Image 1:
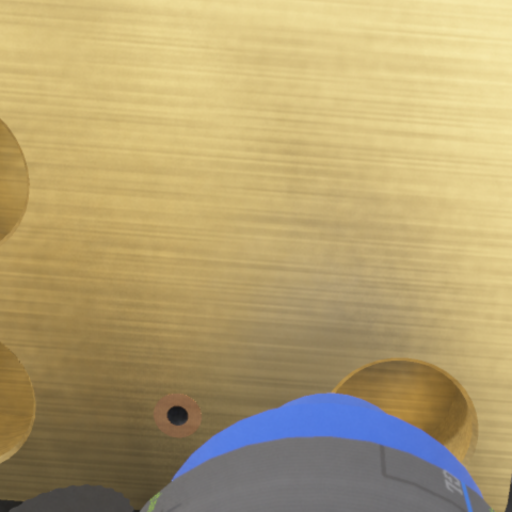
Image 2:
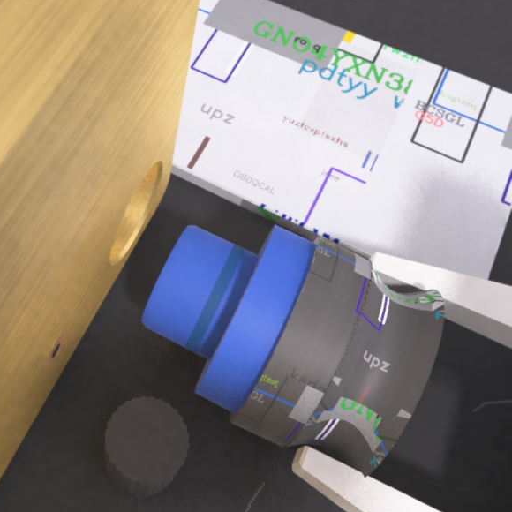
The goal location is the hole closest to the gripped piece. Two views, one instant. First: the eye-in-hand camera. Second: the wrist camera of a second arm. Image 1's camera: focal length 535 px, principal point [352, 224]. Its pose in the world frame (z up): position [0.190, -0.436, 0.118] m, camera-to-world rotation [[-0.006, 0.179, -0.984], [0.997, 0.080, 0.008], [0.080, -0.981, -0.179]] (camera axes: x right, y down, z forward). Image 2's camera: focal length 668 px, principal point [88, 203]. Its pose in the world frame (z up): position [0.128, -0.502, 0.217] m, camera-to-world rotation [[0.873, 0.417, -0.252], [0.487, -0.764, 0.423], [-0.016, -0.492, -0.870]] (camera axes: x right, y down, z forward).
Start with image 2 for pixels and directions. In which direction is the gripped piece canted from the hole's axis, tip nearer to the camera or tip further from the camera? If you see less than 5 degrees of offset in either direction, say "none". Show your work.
Tip at [165, 273]
50 mm back along its center line: [359, 369]
If it were straight, that would be at [361, 369]
The difference has a component of 1.2 px further from the camera
At about 0.91 px/mm, that's 1.2 / 0.91 = 1.3 mm
Its rear end leans asin(1.3 / 50) = 1° that way, so its tip points nearer to the camera
So: none
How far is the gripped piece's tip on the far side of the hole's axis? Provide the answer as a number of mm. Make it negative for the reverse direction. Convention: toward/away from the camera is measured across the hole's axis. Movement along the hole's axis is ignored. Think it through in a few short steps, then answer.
Image 2: tip at [165, 273], hole at [137, 213]
Image 1: tip at [329, 466], hole at [398, 432]
Let g be the gap along the axis, d the offset away from image 2's camera, and s the offset downward in image 2
s ≈ 10.8 mm
In image 2 it looks 12.8 mm out along the axis: 0.98 g + 0.18 d - 0.01 s = 12.8
In image 1 it looks 3.9 mm out along the axis: 0.53 g + 0.83 d + 0.18 s = 3.9
Solving: g = 14.4 mm, d = -6.9 mm
So: -6.9
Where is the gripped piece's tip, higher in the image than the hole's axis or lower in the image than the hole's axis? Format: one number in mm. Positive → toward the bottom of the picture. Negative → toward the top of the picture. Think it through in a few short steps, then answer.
Tip at [165, 273], hole at [137, 213]
Gap along the axis ≈ 14.4 mm
Pushed straight in, it lands at [114, 248]
Its miss has a component of 41.6 px toward the bottom of the picture
Scale that way ≈ 3.84 px/mm
Offset = 41.6 / 3.84 = 10.8 mm
So: +10.8
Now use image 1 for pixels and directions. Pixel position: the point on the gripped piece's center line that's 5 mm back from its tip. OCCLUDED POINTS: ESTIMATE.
[328, 487]
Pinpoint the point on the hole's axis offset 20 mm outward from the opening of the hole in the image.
[408, 505]
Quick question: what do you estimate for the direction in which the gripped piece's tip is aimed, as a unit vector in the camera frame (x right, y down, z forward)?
[0.00, -0.20, 0.98]
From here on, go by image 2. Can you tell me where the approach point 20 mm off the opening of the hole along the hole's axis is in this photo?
[206, 246]
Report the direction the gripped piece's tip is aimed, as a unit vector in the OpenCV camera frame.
[-0.88, -0.42, 0.23]
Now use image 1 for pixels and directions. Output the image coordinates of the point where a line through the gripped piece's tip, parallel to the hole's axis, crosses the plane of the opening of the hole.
[333, 419]
